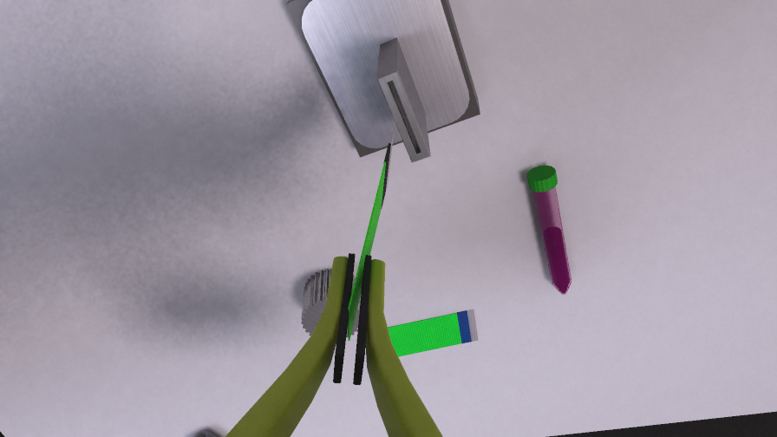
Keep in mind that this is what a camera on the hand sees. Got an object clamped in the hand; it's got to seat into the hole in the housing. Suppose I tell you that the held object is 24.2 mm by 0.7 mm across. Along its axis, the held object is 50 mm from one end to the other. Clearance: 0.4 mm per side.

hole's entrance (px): (405, 119)
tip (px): (389, 158)
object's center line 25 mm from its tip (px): (371, 234)
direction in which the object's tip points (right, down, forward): [0.19, -0.86, 0.48]
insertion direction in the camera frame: [0.01, -0.57, 0.82]
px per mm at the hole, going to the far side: 3.1
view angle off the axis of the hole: 23 deg

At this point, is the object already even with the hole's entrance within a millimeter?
no
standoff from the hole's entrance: 15 mm
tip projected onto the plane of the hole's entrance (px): (390, 136)

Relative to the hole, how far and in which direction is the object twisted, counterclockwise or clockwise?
It's twisted 28° clockwise.

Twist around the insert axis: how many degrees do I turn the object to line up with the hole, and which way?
28°, counterclockwise

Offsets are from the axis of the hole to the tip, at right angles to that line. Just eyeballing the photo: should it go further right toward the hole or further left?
It should go further right.

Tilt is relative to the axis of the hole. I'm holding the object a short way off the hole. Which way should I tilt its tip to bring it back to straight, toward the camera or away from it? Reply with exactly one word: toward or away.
away

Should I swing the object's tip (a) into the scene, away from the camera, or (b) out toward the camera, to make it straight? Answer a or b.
a

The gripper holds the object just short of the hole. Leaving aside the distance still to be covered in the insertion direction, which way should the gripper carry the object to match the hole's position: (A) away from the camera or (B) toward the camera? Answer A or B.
B

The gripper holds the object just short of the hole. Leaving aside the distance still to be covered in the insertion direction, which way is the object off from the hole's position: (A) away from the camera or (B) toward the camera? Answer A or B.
A

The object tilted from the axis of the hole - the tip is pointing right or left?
right

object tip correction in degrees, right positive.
-11
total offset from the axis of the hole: 7 mm
